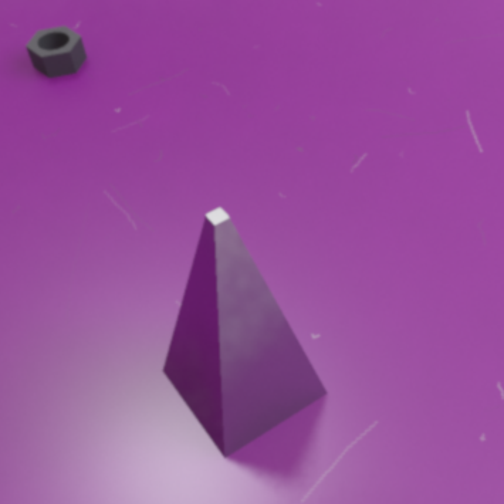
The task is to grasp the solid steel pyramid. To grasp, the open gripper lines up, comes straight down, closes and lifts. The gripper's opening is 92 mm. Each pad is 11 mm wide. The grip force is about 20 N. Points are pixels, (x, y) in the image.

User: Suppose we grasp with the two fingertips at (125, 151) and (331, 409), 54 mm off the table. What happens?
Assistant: It's held firmly, and lifts cleanly.
